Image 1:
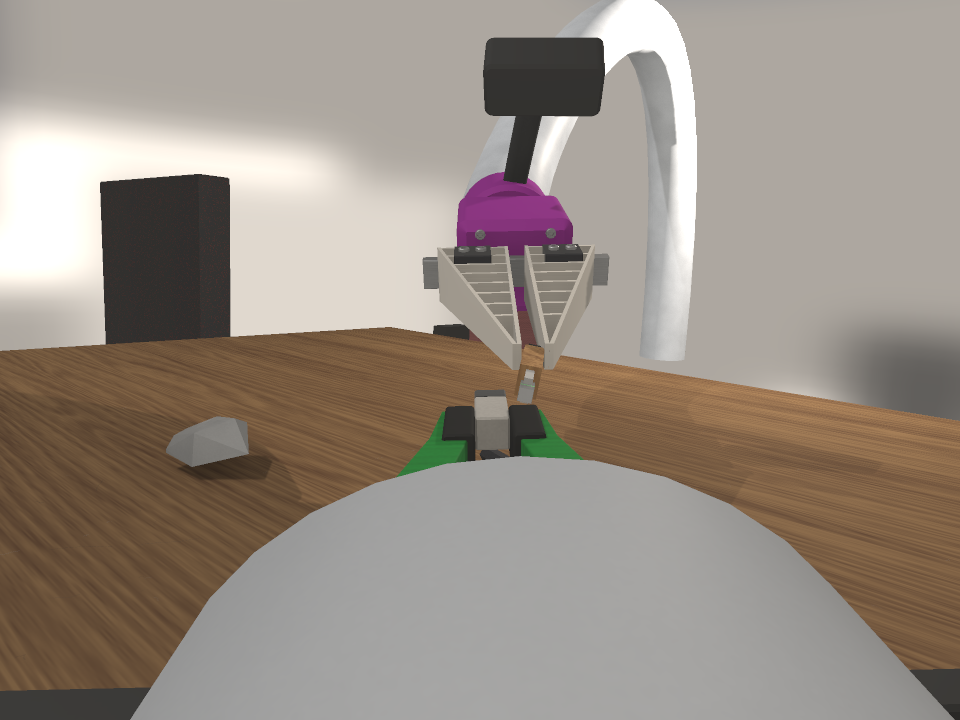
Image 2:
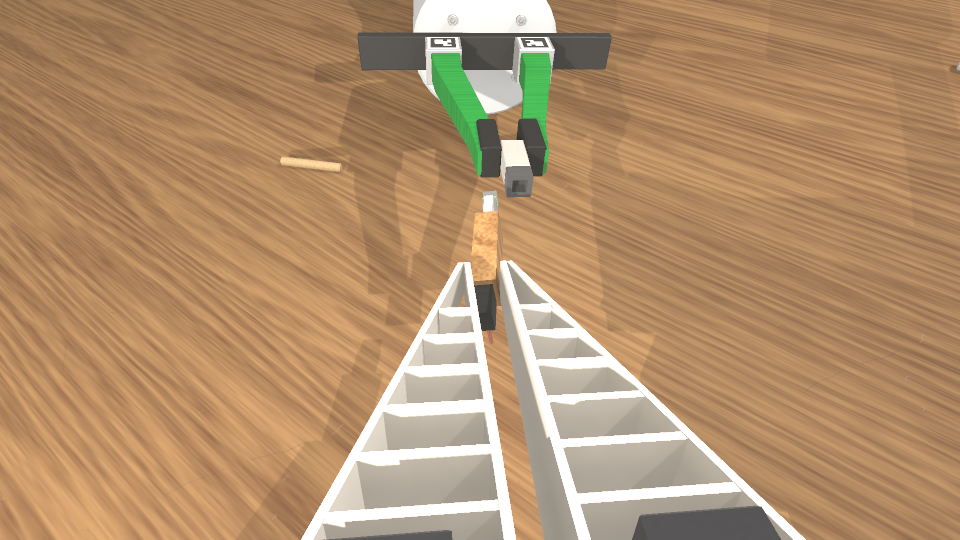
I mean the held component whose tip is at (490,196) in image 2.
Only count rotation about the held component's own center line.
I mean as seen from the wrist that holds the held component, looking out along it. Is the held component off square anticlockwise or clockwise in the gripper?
Anticlockwise
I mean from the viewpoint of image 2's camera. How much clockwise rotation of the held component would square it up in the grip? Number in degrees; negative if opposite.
12
